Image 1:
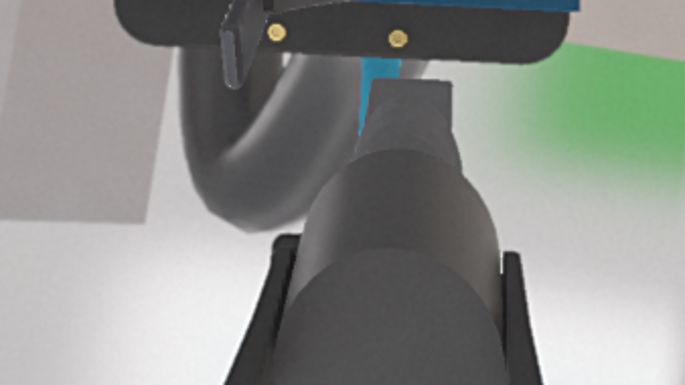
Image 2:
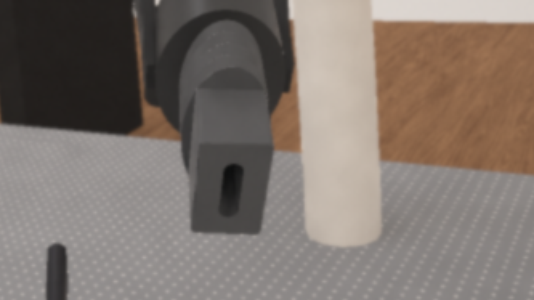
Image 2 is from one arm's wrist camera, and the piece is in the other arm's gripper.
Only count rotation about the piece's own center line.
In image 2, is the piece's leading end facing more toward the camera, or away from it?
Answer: Toward
